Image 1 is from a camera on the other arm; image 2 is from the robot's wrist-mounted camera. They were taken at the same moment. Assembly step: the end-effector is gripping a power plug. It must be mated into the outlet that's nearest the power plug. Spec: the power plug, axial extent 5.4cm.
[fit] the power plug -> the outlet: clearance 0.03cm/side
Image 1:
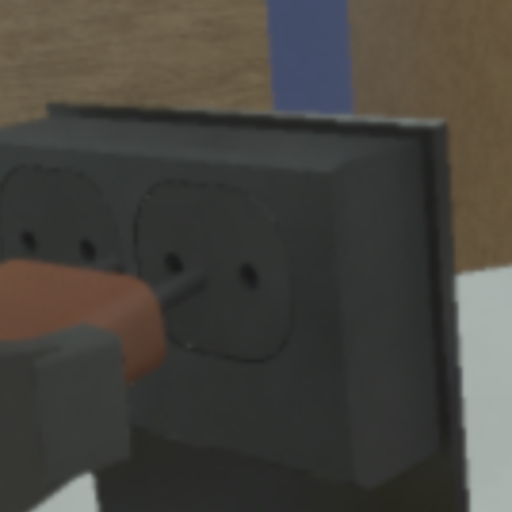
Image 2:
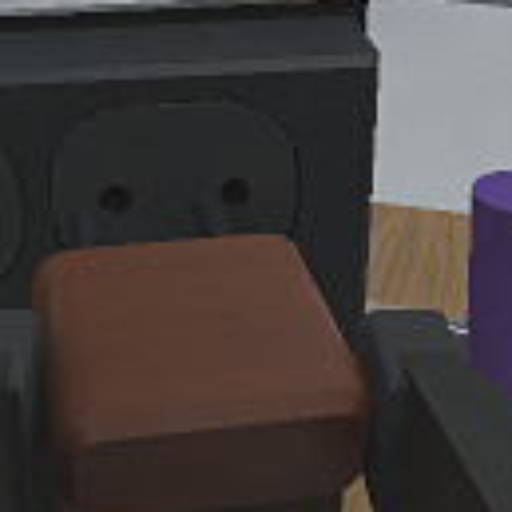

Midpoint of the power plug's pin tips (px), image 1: (157, 270)
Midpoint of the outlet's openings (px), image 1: (209, 271)
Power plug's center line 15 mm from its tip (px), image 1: (102, 300)
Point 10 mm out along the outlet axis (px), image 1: (169, 285)
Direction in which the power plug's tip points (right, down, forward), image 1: [0.40, -0.32, 0.86]
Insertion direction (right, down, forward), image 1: [0.52, -0.22, 0.83]
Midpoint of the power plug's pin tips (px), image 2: (143, 211)
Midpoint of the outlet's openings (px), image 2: (175, 196)
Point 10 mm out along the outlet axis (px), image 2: (179, 225)
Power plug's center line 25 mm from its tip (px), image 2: (173, 309)
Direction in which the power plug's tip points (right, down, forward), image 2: [-0.17, -0.51, 0.84]
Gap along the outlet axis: 7.8 mm
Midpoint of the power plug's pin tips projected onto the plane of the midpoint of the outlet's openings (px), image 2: (141, 190)
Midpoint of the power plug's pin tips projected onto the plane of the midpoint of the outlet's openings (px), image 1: (188, 260)
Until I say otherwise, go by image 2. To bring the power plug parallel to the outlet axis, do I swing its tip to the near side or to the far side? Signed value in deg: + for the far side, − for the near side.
+6
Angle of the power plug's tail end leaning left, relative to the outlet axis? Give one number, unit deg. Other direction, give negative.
-7
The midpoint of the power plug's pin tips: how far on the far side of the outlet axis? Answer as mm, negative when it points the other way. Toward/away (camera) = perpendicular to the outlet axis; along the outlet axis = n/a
-1.8
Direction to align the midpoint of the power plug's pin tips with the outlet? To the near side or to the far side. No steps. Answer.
Far side
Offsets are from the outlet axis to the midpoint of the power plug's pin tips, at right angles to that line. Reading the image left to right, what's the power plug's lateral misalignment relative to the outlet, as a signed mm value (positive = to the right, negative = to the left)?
-5.2 mm
